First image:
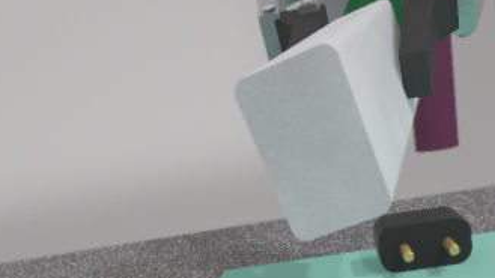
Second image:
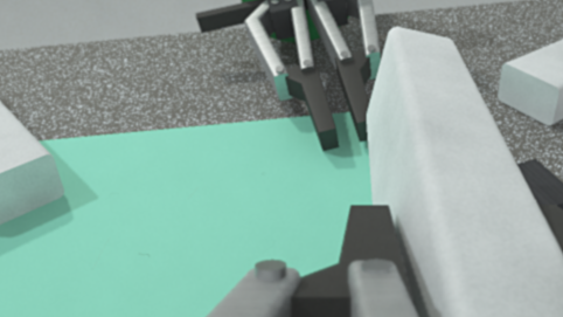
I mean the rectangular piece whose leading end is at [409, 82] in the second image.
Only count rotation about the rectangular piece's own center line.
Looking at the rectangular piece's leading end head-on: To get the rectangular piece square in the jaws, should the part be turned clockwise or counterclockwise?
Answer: clockwise
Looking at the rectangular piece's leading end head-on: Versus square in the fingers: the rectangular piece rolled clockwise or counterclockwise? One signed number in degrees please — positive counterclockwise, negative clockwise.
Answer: 13.0
